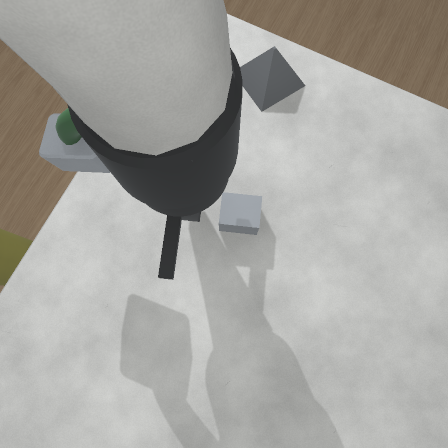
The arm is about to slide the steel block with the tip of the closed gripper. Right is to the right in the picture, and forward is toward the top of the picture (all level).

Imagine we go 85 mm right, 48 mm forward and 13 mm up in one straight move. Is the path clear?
No
